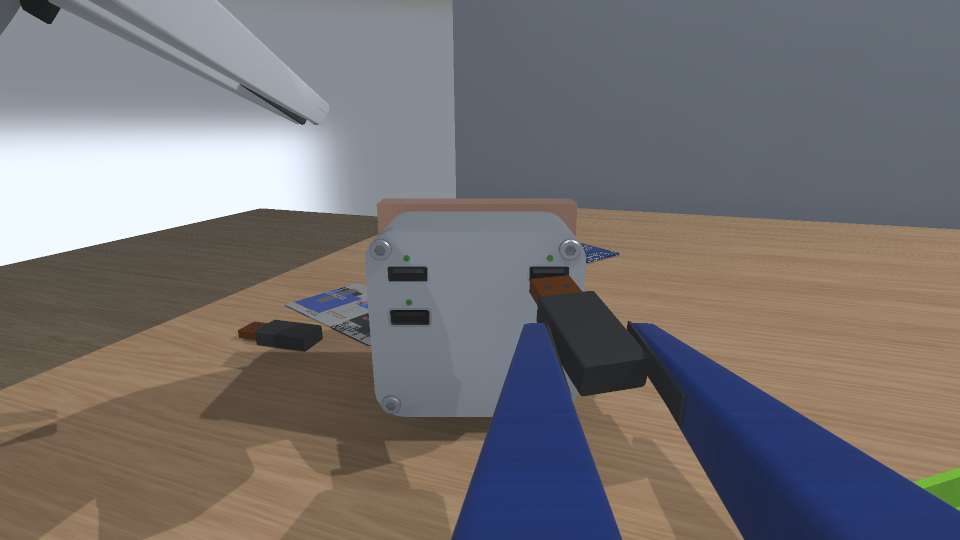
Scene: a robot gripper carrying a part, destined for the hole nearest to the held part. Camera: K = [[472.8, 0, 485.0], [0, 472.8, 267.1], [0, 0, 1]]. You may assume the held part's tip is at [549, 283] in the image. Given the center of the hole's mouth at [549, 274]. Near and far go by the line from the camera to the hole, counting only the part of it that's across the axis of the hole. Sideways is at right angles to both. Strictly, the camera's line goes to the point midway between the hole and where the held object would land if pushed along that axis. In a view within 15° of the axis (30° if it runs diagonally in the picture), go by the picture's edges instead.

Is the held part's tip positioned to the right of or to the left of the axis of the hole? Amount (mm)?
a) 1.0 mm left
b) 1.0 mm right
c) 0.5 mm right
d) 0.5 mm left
a
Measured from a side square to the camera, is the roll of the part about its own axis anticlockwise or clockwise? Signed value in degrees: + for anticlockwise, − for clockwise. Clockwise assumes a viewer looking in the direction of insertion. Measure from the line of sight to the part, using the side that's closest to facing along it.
-35
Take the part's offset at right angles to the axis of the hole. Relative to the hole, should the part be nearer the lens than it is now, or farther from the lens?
Farther
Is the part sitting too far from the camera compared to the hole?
No
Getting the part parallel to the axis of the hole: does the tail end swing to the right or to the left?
Left
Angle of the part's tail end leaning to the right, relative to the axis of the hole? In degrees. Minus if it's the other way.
8
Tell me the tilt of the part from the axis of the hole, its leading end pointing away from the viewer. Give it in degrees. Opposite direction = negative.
-16
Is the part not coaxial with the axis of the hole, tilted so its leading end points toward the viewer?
Yes
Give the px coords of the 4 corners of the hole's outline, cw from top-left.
[529, 266], [569, 266], [568, 281], [529, 281]
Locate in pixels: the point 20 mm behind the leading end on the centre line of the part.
[576, 322]
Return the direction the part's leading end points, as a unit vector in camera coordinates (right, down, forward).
[-0.23, -0.46, 0.85]
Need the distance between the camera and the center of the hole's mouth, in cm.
15.0 cm
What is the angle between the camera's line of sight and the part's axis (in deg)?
37
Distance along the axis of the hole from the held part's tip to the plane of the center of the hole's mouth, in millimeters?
13.0 mm
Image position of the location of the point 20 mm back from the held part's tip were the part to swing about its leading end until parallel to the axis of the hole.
[559, 310]
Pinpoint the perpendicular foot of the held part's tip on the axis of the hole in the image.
[554, 288]
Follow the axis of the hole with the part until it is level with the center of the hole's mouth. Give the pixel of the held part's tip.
[543, 269]
